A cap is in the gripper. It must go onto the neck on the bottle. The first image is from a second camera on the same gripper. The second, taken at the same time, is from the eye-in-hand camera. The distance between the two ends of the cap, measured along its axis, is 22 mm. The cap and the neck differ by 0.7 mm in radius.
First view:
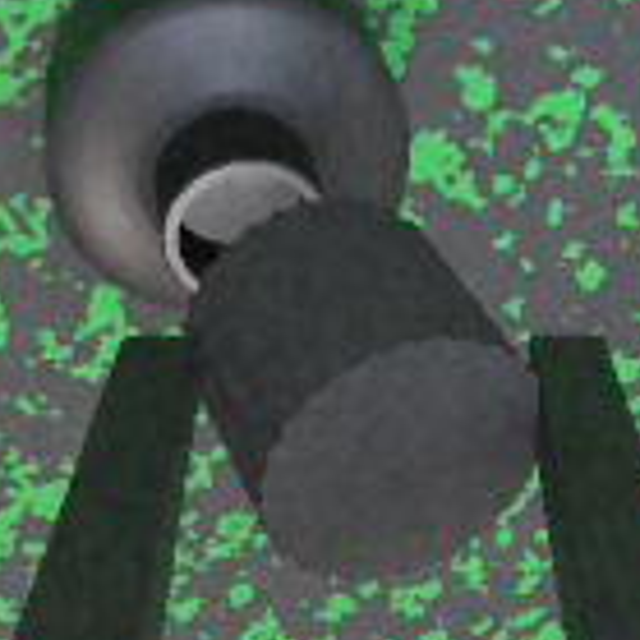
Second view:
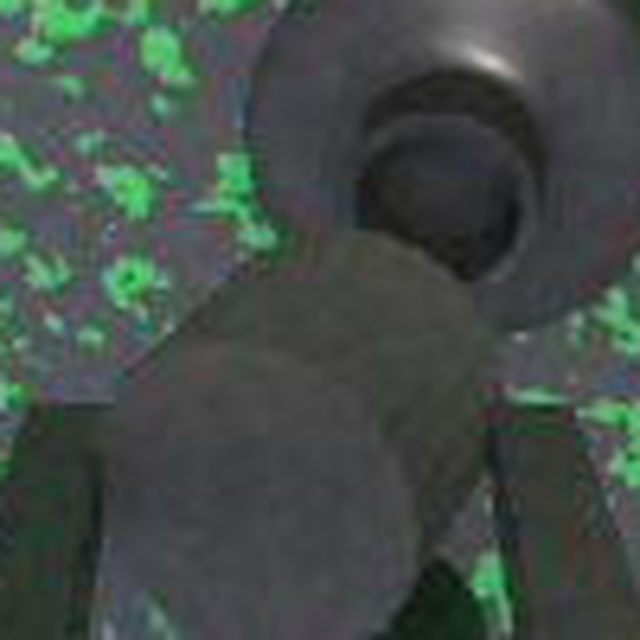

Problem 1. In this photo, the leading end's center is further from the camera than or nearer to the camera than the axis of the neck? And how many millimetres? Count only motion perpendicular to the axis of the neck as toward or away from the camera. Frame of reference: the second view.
5.4 mm further
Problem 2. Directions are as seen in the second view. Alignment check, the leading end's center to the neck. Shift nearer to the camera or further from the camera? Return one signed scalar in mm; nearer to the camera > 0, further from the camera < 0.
+5.4
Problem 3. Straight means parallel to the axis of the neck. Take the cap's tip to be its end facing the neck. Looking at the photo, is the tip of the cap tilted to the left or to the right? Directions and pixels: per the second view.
To the right.
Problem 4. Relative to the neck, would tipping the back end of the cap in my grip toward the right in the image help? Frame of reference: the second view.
Yes
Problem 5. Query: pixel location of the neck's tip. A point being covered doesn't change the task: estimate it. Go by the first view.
(247, 237)
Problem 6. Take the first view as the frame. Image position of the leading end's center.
(315, 318)
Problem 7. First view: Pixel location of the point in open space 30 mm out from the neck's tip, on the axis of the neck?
(285, 402)
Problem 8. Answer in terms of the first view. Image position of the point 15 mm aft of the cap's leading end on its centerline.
(374, 413)
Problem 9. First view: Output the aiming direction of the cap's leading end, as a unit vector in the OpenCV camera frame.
[-0.36, -0.58, 0.73]
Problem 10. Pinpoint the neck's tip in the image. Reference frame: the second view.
(437, 210)
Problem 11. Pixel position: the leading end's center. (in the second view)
(355, 373)
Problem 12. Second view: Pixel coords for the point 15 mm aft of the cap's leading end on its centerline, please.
(287, 457)
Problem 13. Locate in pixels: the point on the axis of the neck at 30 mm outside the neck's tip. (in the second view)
(392, 364)
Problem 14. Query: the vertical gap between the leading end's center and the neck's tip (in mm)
23.6
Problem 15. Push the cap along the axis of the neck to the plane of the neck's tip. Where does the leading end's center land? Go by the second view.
(394, 253)
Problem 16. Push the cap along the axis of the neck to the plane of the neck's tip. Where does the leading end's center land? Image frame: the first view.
(281, 196)
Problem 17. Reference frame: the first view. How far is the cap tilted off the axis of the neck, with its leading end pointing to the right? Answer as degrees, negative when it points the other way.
-11
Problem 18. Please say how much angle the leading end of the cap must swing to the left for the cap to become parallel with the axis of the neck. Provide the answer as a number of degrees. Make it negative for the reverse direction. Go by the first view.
-11
